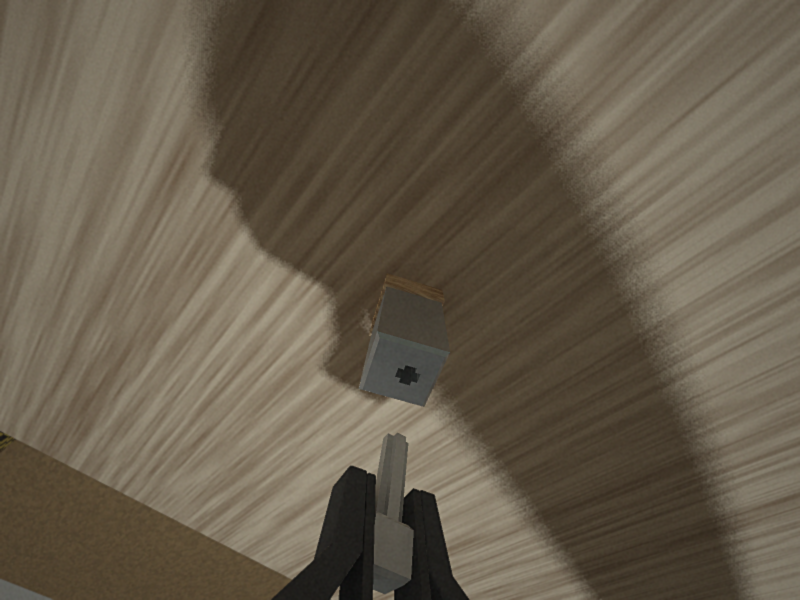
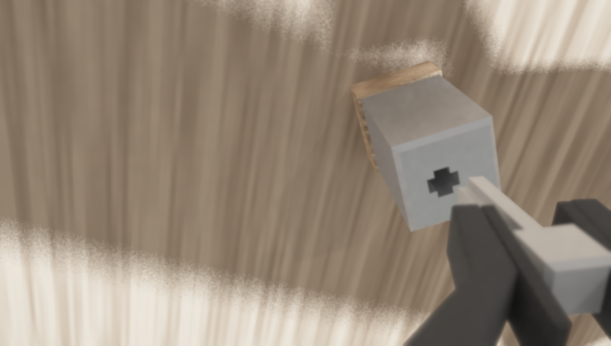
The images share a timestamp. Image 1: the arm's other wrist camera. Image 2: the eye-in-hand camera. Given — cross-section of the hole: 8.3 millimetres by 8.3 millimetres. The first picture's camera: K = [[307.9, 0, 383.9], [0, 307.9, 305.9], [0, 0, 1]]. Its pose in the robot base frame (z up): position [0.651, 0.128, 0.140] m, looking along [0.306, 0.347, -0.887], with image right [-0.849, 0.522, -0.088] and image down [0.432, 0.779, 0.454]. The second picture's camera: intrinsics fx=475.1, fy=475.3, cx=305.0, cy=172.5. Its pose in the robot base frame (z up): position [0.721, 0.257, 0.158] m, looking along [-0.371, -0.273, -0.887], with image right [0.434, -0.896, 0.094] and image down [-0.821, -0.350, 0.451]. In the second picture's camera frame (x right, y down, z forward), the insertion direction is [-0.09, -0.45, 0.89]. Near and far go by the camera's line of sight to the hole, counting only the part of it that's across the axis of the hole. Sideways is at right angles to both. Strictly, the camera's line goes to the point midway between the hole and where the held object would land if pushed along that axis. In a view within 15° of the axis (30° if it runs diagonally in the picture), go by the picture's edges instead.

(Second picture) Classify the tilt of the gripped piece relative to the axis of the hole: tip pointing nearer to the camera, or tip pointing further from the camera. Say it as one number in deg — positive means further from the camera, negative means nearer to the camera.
3
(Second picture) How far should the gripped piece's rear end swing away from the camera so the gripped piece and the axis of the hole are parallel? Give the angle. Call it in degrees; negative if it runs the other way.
3
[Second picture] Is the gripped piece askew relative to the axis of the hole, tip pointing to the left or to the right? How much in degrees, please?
left, 4°
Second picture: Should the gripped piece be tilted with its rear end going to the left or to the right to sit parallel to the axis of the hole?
left
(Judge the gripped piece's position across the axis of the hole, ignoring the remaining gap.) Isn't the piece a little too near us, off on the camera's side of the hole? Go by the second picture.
Yes
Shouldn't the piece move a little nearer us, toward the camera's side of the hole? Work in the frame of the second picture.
No
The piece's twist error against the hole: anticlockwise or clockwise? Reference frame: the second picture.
The twist error is clockwise.
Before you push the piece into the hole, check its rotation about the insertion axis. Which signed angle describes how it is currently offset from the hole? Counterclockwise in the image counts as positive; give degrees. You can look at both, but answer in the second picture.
-14°
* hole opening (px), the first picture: (407, 375)
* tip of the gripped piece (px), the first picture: (395, 440)
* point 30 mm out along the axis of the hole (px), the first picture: (405, 447)
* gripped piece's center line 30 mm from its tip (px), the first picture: (381, 555)
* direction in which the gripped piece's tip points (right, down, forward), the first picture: [0.14, -0.50, 0.85]
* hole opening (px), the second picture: (443, 182)
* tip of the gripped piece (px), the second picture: (473, 192)
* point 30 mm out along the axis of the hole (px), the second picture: (495, 250)
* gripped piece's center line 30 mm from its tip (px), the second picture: (557, 272)
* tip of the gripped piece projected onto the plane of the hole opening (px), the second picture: (440, 151)
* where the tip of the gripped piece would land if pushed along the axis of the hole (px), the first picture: (398, 393)
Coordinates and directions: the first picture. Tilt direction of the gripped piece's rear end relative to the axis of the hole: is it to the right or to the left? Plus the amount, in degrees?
left, 3°
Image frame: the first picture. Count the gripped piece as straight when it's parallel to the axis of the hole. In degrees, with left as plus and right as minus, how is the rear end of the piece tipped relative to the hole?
+3°
